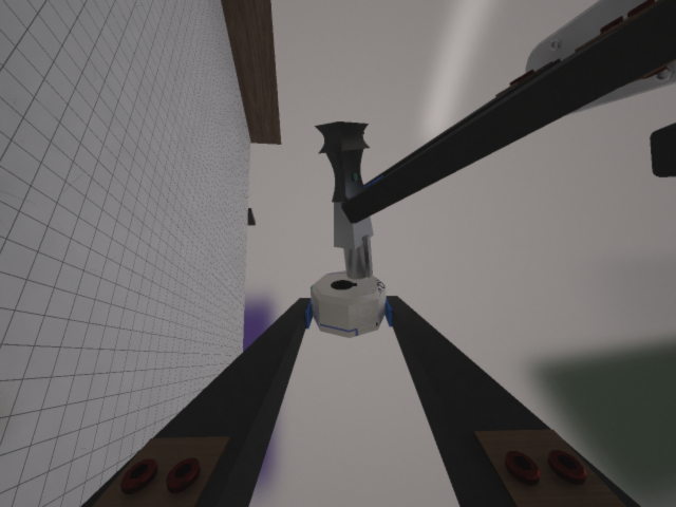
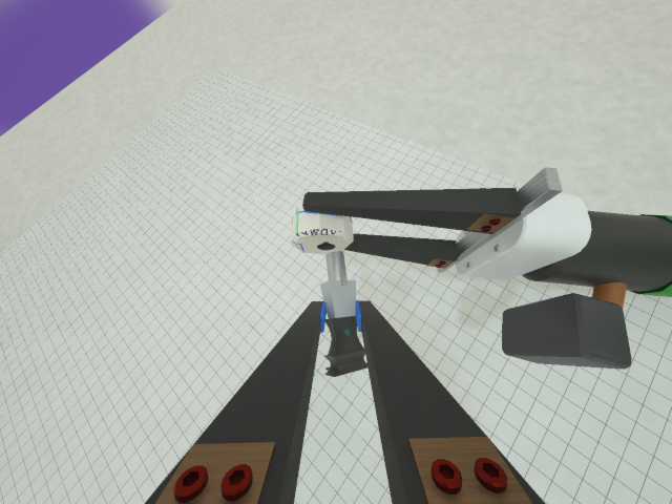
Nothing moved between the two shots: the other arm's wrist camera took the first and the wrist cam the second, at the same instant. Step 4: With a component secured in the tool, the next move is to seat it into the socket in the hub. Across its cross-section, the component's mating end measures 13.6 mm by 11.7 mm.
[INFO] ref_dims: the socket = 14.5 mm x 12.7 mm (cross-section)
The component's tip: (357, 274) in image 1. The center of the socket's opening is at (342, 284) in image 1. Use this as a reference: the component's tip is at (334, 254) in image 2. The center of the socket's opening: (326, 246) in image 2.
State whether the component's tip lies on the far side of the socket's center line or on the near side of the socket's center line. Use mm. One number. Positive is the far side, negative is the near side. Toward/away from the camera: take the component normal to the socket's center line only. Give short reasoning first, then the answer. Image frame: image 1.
Image 1: tip at (357, 274), socket at (342, 284)
Image 2: tip at (334, 254), socket at (326, 246)
Let g be the gap along the axis, d the offset away from image 1's camera, and s the offset to the right in image 1
s ≈ 8.5 mm
In image 1 it looks 5.1 mm out along the axis: 0.9 g + 0.43 d - 0.02 s = 5.1
In image 2 it looks 5.4 mm across the axis (right is positive): -1.0 d - 0.04 s = 5.4
Solving: g = 8.6 mm, d = -5.7 mm
Answer: -5.7
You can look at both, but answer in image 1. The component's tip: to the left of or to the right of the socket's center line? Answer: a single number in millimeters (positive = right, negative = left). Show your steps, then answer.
Tip at (357, 274), socket at (342, 284)
Gap along the axis ≈ 8.5 mm
Pushed straight in, it lands at (358, 289)
Its miss has a component of 15.9 px right
Scale that way ≈ 1.88 px/mm
Offset = 15.9 / 1.88 = 8.5 mm
Answer: 8.5
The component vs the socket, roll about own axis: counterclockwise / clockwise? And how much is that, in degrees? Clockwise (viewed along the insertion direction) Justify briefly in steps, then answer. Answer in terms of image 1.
Across its tip, its midline runs from (347, 272) to (369, 276)
Matched to the socket, that would run from (345, 275) to (370, 272)
So it's rolled about 31° clockwise
Answer: Clockwise, 31°
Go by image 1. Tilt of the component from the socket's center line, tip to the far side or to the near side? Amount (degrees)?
Far side, 5°
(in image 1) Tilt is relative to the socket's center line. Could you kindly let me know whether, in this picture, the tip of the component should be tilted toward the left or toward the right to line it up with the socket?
The tip should be tilted toward the left.
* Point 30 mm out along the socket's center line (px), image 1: (340, 230)
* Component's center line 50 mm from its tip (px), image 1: (347, 172)
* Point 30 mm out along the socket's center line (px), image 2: (326, 290)
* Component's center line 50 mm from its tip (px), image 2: (344, 336)
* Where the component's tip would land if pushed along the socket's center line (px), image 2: (334, 241)
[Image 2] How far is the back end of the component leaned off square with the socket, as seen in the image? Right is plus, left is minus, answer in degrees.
5°
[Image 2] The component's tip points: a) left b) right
a
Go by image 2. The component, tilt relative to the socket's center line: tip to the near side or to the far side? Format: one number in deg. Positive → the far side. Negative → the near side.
-4
